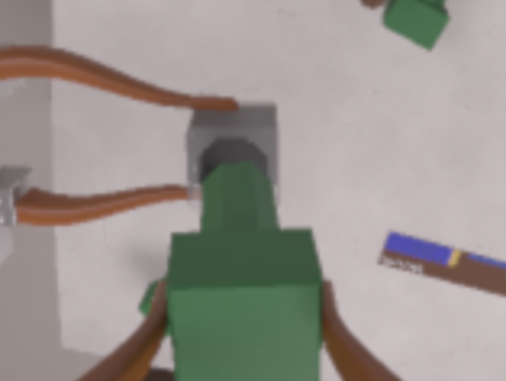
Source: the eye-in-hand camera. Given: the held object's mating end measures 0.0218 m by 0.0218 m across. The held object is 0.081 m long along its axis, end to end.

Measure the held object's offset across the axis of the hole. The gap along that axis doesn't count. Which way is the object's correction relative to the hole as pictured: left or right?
Left

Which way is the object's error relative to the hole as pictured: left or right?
Right

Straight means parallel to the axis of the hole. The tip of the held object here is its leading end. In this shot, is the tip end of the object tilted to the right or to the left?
It's tilted to the left.

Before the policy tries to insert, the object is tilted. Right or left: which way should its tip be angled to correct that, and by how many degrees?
Right, 3.3 degrees
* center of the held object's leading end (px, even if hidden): (237, 193)
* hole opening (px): (232, 170)

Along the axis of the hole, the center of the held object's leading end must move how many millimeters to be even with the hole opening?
Can't tell exactly from this far: about 7 to 33 mm. A closer look would help.
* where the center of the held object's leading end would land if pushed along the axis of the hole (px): (239, 170)
